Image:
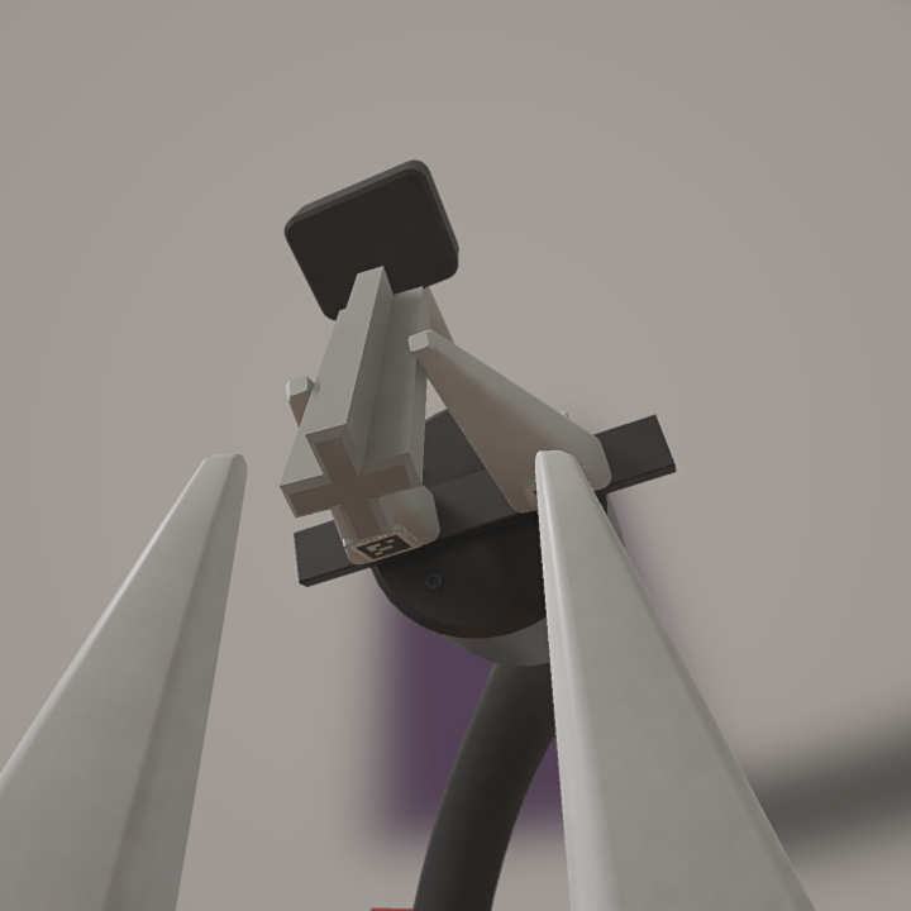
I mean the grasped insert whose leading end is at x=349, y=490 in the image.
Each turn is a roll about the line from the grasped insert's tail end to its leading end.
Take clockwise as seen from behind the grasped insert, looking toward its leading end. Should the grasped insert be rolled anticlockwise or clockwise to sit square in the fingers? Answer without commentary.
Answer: Clockwise
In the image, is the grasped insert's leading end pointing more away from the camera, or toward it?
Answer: Toward
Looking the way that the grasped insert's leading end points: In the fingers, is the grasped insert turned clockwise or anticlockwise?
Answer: Anticlockwise
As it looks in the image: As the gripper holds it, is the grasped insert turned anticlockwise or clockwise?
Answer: Clockwise
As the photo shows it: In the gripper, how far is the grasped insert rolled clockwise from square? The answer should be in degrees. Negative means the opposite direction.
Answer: +5
